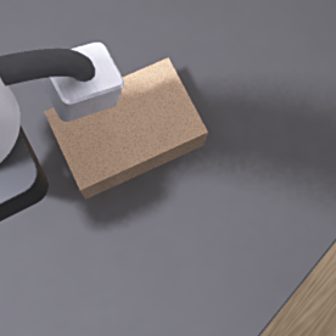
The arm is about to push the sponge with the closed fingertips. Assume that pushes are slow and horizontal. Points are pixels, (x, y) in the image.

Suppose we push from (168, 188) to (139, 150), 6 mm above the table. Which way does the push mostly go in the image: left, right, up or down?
up

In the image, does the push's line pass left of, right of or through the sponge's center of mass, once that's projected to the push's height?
Through it

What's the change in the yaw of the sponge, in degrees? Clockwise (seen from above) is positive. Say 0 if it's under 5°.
0
